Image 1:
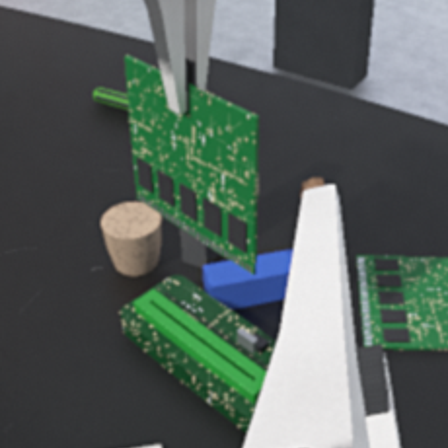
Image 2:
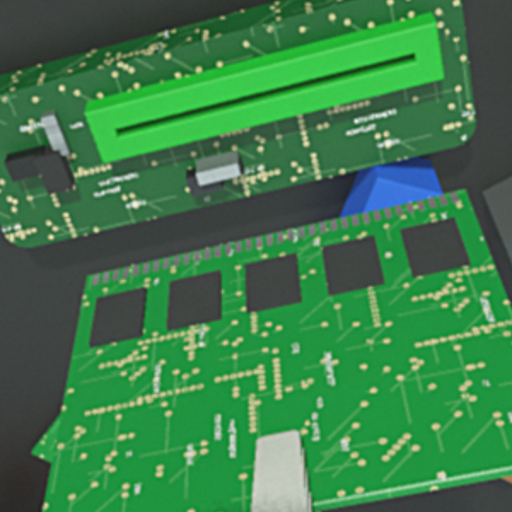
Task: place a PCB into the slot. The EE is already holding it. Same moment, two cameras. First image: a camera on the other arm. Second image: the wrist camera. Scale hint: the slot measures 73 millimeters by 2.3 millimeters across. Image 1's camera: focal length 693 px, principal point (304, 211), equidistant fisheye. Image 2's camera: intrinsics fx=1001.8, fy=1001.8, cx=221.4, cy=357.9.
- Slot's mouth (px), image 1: (199, 337)
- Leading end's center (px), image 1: (192, 234)
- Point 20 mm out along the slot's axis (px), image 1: (197, 308)
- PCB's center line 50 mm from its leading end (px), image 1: (187, 129)
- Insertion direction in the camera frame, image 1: [-0.05, 0.80, 0.60]
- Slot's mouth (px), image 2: (262, 96)
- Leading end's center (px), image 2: (271, 236)
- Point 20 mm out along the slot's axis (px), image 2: (265, 133)
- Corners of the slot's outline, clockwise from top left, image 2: (117, 128), (411, 54), (413, 63), (121, 137)
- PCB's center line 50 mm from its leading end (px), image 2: (284, 414)
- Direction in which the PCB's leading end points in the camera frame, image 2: [0.00, -0.62, 0.78]
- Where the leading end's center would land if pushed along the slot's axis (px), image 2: (261, 97)
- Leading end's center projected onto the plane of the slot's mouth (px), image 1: (200, 338)

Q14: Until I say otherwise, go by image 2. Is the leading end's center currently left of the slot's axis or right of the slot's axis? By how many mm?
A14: 0 mm

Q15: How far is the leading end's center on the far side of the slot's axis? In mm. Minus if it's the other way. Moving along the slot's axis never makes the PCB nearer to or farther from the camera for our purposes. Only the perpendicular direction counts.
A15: 0

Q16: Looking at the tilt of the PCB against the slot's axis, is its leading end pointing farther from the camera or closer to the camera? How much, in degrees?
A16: 0 degrees

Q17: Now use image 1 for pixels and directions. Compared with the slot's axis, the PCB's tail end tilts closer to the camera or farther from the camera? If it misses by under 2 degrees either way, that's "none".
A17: none
